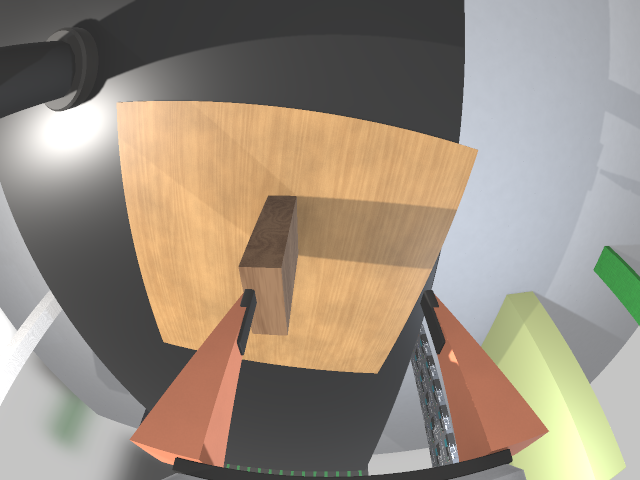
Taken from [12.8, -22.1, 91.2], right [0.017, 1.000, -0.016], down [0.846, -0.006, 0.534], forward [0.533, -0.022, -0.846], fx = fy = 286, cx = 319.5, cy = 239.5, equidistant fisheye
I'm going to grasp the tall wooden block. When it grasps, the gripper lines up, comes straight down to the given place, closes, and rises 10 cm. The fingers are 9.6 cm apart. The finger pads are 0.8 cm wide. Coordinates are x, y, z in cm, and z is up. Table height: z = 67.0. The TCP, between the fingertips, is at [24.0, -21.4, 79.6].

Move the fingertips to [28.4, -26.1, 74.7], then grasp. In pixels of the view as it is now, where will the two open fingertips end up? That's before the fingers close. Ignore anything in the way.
[220, 292] and [337, 296]

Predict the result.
It's held firmly, and lifts cleanly.
